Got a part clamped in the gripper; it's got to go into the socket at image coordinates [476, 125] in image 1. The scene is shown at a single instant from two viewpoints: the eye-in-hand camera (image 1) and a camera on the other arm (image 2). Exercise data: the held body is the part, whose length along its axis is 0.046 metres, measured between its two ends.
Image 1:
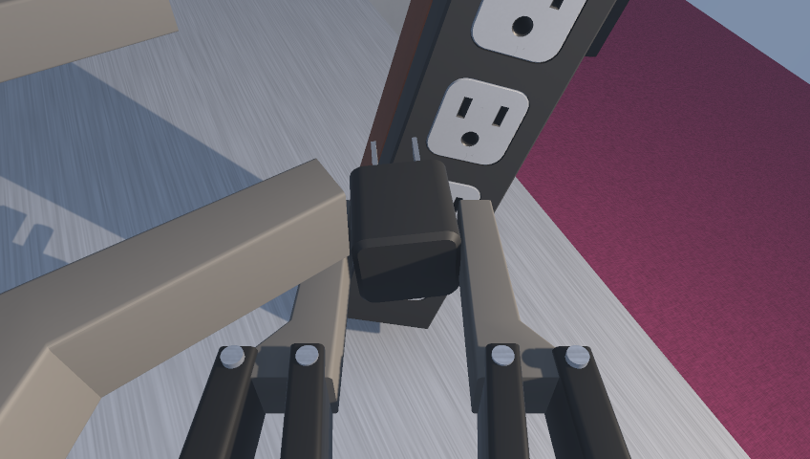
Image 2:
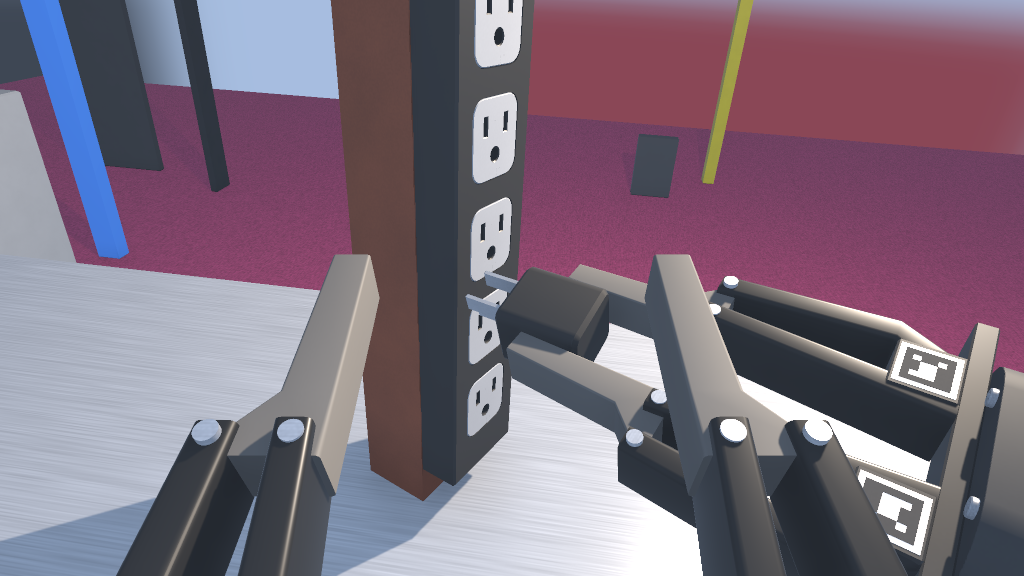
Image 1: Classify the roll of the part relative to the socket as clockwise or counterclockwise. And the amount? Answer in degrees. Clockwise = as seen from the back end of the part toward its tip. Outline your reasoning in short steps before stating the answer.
Across its tip, its midline runs from (373, 161) to (417, 157)
Matched to the socket, that would run from (373, 155) to (416, 163)
So it's rolled about 20° counterclockwise
So: Counterclockwise, 20°

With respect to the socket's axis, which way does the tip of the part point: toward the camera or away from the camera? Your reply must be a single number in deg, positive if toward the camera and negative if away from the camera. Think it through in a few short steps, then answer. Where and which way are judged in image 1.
If it were straight, the part would be seen about 38° from end-on
It's seen about 39° from end-on
Its back end leans 39 - 38 = 1° away from the camera, so its tip points toward the camera
So: 1

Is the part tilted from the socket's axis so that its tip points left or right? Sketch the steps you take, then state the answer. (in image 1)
Tip at (395, 159)
30 mm back along its center line: (403, 227)
If it were straight, that would be at (398, 226)
The difference has a component of 4.4 px right
At about 3.54 px/mm, that's 4.4 / 3.54 = 1.2 mm
Its back end leans asin(1.2 / 30) = 2° that way, so its tip points left
So: Left
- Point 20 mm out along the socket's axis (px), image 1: (485, 162)
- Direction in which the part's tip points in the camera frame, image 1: [-0.09, -0.73, 0.68]
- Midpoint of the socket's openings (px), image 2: (491, 239)
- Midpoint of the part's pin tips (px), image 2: (478, 298)
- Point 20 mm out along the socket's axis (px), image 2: (534, 253)
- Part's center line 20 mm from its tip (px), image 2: (526, 315)
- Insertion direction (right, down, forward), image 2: [-0.84, -0.30, 0.46]
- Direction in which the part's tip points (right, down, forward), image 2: [-0.86, -0.29, 0.42]
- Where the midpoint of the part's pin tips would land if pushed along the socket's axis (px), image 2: (453, 288)
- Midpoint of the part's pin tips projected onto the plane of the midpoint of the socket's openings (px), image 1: (394, 137)

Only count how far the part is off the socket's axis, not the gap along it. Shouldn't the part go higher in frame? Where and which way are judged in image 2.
Yes
